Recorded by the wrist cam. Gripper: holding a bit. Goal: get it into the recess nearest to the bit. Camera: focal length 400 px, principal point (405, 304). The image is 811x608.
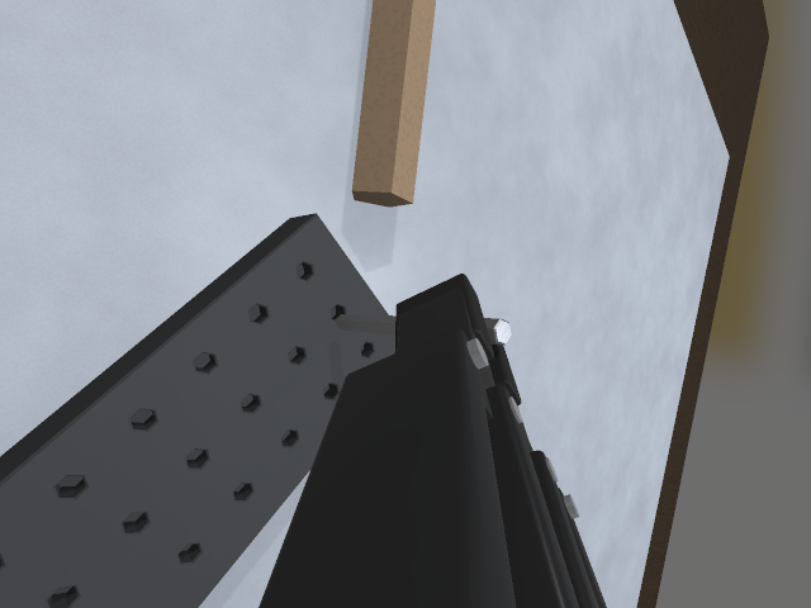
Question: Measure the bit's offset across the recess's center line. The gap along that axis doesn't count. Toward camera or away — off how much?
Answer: 3.5 mm toward the camera.
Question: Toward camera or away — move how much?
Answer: 3.5 mm away from the camera.
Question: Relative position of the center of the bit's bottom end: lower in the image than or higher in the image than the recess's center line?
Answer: lower
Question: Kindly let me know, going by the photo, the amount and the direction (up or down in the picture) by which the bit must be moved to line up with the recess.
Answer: Up, 3.4 mm
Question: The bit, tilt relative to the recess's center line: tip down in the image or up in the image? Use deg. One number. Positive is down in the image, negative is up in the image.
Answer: 5
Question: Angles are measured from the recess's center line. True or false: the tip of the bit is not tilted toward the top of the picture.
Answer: True
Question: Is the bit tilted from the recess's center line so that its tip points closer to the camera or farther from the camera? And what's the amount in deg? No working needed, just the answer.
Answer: 5° farther
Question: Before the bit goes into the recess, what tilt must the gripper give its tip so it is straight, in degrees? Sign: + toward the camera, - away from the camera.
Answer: +5°
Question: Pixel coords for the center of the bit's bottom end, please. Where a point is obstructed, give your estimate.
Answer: (342, 322)
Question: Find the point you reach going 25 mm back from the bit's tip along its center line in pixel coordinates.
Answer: (374, 324)
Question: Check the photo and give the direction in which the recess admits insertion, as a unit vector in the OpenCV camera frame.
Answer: [-0.64, -0.09, 0.76]
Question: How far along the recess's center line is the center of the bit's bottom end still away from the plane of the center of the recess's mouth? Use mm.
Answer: 10.1 mm
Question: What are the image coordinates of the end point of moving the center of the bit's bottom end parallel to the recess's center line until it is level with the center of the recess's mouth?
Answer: (330, 319)
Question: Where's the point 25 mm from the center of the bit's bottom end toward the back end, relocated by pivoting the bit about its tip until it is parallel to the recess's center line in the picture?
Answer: (377, 330)
